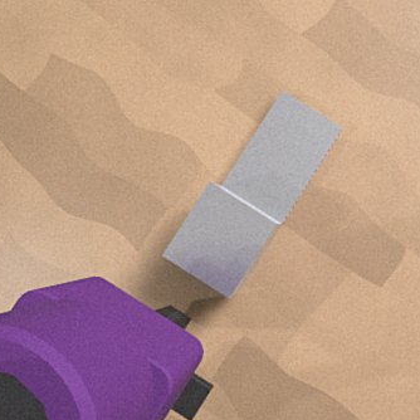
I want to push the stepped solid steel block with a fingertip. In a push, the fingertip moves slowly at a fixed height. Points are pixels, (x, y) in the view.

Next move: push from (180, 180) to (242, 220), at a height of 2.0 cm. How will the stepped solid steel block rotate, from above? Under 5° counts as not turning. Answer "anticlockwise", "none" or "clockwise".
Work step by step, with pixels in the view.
In the view, it goes mostly right.
The center of mass is at (240, 218).
The push's line passes through the center of mass.
Pushing right, through the center of mass, slides it with almost no turn.
Answer: none
